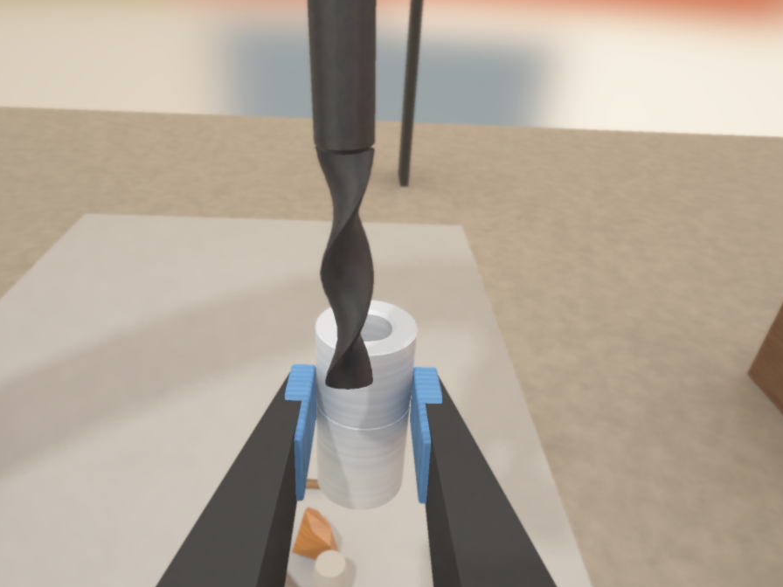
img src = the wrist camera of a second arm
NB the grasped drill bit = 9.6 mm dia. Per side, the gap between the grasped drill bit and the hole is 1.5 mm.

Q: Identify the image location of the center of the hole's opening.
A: (366, 324)
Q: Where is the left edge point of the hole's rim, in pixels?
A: (340, 323)
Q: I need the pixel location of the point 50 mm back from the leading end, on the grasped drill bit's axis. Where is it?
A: (344, 125)
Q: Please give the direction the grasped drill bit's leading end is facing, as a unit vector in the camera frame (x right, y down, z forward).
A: [0.00, 0.85, 0.52]
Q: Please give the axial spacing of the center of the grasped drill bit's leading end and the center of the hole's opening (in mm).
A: 3 mm
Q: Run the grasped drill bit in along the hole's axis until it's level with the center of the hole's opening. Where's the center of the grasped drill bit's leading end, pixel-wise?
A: (348, 394)
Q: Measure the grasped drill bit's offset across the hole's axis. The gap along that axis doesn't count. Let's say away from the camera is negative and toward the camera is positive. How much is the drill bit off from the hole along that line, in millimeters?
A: +26 mm
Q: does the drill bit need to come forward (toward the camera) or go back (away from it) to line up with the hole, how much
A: back, 26 mm
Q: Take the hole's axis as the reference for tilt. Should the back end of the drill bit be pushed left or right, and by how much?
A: Right, 2°
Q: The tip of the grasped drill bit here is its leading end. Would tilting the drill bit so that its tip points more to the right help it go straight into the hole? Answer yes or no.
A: no
